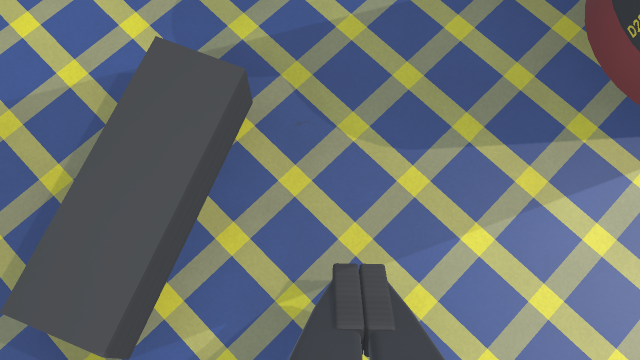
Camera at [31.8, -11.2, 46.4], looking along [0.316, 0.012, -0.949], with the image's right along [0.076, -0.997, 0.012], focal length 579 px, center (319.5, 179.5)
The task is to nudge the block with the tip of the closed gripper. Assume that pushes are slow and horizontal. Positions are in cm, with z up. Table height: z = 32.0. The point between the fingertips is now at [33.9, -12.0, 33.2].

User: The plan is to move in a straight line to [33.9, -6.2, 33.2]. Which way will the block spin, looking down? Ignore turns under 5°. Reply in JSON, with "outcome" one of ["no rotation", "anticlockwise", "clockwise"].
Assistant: {"outcome": "clockwise"}

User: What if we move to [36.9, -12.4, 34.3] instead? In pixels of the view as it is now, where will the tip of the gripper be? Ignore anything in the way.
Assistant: [384, 141]
